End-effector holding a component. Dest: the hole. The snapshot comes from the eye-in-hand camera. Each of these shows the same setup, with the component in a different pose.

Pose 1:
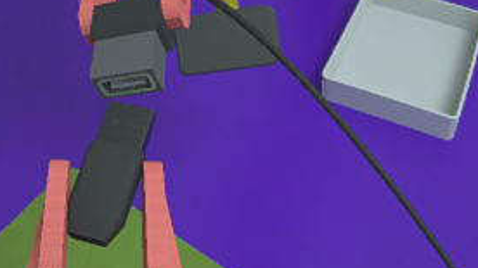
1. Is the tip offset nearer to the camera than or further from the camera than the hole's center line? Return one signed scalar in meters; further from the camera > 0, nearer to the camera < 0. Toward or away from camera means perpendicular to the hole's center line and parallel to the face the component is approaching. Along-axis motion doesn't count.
0.000
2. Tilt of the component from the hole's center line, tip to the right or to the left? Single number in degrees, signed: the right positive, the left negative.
12.1

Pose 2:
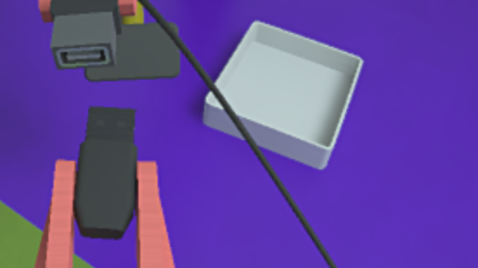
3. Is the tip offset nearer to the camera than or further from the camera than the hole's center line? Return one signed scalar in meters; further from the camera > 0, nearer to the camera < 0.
-0.002
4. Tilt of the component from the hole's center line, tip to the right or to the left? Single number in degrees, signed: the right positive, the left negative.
2.2

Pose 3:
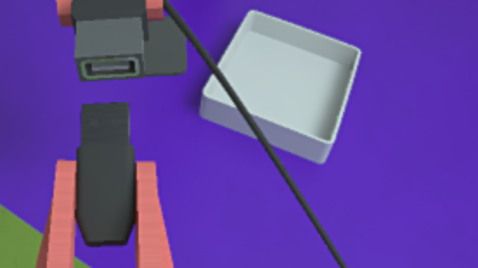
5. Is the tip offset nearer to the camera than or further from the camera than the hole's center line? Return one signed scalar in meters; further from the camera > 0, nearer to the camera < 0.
0.005
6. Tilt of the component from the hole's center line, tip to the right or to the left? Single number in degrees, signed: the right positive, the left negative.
-0.9

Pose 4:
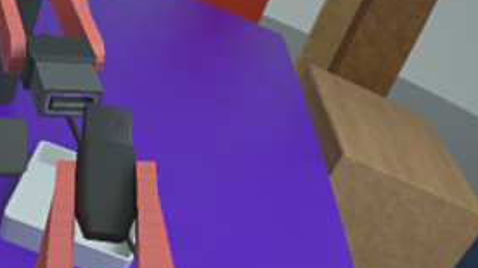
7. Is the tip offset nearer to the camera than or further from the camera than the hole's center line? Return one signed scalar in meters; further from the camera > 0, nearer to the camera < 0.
-0.004
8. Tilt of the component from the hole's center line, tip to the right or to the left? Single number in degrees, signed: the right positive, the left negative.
18.5

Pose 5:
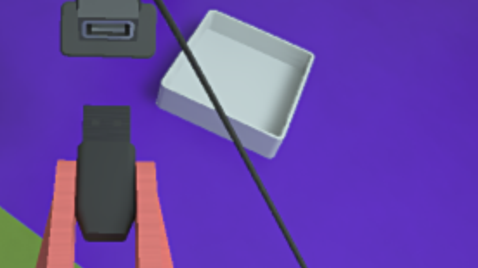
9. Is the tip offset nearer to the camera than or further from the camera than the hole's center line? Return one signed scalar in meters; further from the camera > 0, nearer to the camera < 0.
0.000
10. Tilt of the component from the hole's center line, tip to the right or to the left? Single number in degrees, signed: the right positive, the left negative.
0.0

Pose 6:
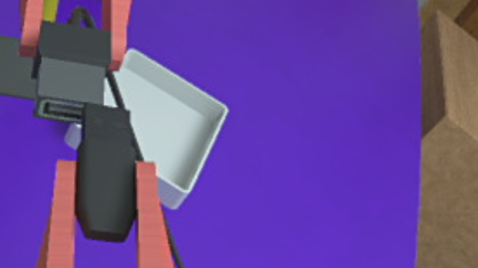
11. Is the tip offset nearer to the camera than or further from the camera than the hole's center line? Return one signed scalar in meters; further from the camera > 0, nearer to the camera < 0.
-0.001
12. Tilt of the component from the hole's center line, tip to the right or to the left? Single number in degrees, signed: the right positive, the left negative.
-0.5

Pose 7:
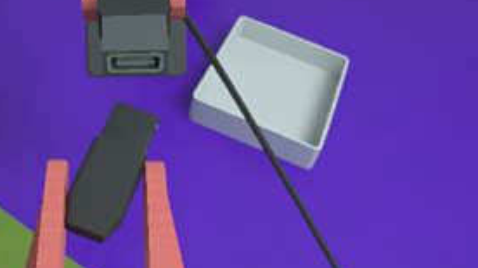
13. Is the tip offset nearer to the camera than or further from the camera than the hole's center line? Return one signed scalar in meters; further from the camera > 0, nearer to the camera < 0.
0.006
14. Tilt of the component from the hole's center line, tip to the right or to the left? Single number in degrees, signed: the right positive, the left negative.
20.6
